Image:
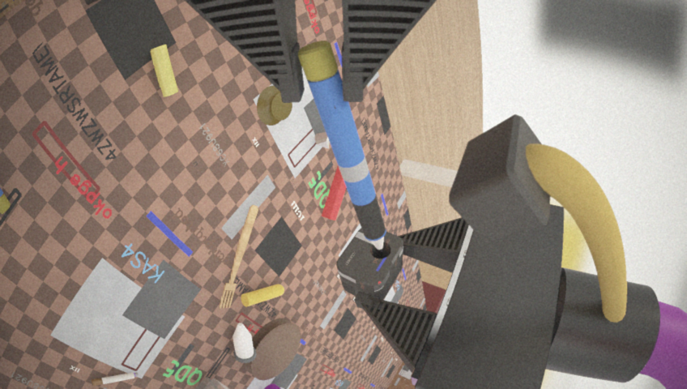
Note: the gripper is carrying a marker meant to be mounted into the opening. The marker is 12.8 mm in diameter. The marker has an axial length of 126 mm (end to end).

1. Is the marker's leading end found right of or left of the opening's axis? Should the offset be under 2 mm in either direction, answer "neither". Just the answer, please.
neither

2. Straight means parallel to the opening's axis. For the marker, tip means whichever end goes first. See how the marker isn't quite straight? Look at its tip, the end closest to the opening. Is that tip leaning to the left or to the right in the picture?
Right

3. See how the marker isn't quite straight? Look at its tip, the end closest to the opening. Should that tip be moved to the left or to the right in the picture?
Left

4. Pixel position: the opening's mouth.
(380, 250)

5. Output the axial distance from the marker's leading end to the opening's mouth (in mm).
6.6

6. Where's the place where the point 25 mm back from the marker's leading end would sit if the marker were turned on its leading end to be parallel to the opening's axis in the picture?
(379, 226)

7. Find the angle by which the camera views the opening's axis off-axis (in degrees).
33

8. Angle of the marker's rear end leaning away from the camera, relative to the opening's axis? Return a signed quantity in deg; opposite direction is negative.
4

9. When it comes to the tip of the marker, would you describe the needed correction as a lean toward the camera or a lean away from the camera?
Away

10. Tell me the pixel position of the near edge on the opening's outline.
(381, 258)

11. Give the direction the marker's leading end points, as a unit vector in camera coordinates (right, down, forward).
[0.25, 0.71, 0.66]

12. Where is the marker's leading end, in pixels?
(381, 251)

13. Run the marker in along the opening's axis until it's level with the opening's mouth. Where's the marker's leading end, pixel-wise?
(381, 257)

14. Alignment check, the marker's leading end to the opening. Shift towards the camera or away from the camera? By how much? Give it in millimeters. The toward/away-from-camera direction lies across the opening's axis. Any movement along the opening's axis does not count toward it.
5.3 mm away
